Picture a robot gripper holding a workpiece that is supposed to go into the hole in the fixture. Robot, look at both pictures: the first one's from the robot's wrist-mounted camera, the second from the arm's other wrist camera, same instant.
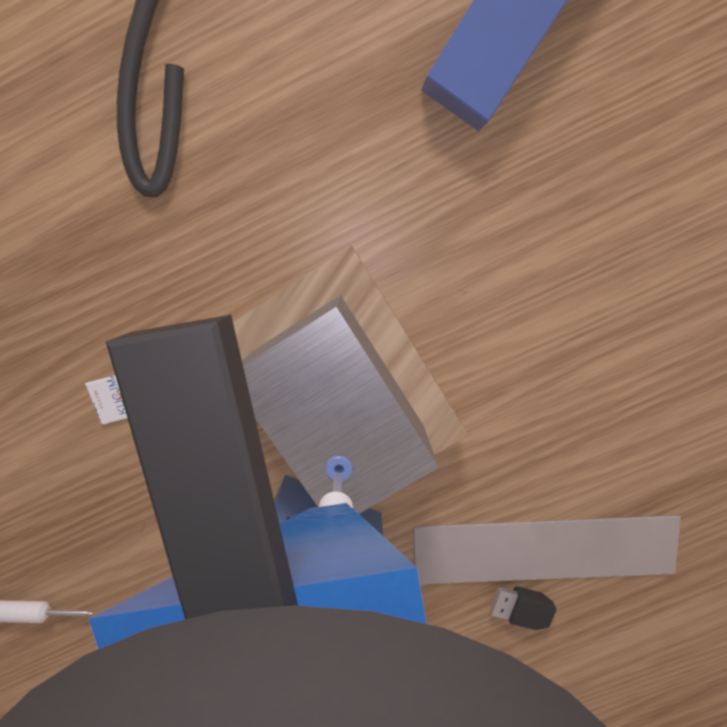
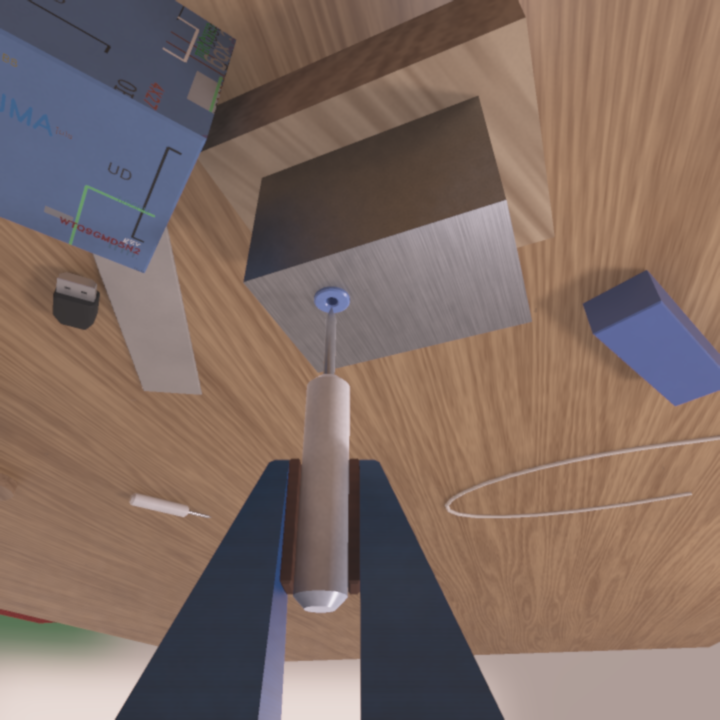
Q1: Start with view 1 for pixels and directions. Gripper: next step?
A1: It's lined up and straight, so slide it straight in.
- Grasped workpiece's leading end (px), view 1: (338, 472)
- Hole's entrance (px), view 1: (339, 469)
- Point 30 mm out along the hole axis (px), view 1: (334, 516)
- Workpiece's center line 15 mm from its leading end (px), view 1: (337, 493)
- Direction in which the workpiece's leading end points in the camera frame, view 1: [-0.01, -0.22, 0.98]
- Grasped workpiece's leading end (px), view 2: (331, 307)
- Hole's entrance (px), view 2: (331, 302)
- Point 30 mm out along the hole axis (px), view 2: (327, 407)
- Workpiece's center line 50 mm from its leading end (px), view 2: (323, 507)
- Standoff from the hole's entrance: 1.8 mm
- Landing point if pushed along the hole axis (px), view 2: (331, 302)
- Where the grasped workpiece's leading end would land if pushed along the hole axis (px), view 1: (338, 469)
